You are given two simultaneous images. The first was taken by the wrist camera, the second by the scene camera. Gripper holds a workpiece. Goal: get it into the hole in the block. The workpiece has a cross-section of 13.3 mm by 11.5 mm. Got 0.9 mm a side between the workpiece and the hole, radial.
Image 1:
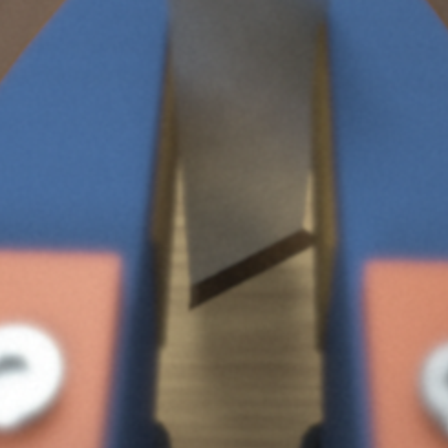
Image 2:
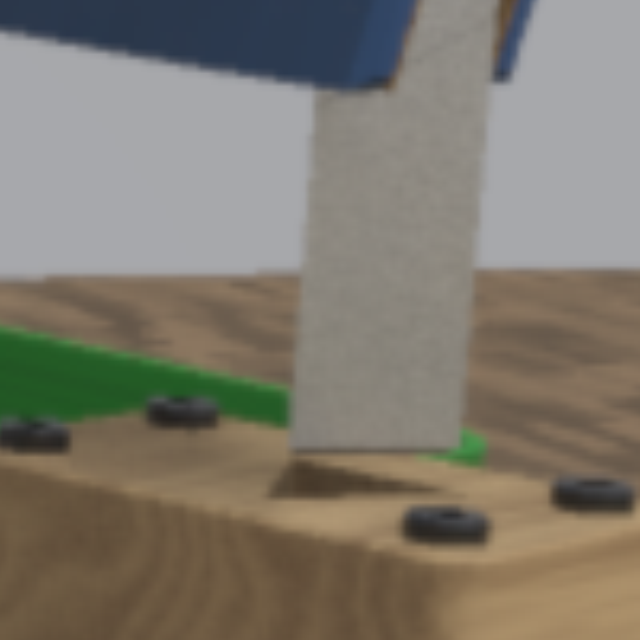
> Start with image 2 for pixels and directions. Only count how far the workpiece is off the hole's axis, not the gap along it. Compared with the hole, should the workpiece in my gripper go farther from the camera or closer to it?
It should go closer to the camera.

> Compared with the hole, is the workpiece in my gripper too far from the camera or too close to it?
It's too far from the camera.

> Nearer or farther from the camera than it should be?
farther
